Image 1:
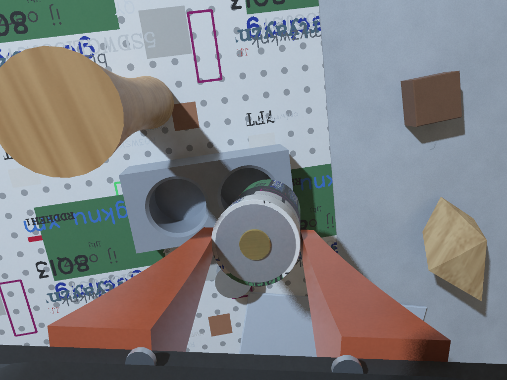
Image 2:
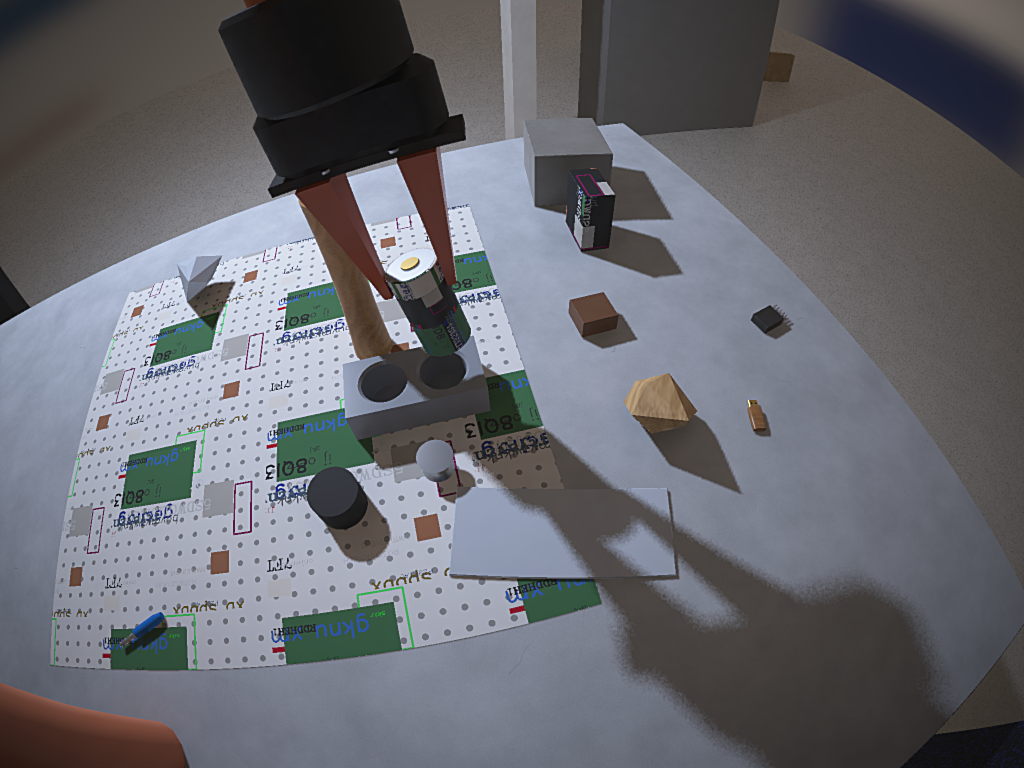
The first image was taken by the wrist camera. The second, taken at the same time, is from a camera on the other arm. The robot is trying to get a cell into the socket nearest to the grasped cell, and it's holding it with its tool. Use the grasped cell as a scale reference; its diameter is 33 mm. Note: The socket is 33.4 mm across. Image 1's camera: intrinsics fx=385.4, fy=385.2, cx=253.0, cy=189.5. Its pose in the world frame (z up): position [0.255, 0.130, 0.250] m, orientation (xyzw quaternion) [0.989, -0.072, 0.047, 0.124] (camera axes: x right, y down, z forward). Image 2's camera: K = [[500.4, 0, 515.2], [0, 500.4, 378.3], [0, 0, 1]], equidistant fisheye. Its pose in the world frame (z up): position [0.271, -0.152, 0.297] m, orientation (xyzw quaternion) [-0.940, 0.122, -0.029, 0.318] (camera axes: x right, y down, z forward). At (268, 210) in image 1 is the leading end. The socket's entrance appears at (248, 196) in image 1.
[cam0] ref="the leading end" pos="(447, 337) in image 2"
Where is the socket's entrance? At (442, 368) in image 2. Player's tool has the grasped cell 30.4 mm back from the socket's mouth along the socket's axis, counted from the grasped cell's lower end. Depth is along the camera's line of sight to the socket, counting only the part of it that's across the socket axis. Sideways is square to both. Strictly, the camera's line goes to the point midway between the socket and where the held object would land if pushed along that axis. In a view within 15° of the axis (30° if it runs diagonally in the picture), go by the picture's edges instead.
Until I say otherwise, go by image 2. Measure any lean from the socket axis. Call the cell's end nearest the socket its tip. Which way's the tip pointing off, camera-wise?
Toward the camera.

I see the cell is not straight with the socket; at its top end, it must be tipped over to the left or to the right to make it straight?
It must be tipped to the right.

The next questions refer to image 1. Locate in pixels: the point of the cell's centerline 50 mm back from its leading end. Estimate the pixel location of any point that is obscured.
(258, 236)

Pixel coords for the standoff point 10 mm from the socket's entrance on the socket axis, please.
(250, 200)

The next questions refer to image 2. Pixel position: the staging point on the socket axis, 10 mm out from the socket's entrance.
(440, 358)

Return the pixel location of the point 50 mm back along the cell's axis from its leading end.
(417, 279)

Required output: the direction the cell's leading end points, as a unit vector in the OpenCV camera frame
[0.26, 0.63, 0.73]

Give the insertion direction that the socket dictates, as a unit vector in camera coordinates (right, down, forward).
[0.02, 0.60, 0.80]

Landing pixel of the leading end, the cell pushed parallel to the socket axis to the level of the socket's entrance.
(452, 367)

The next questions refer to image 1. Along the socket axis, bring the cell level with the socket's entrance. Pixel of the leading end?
(260, 195)

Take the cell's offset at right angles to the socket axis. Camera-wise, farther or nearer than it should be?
Farther
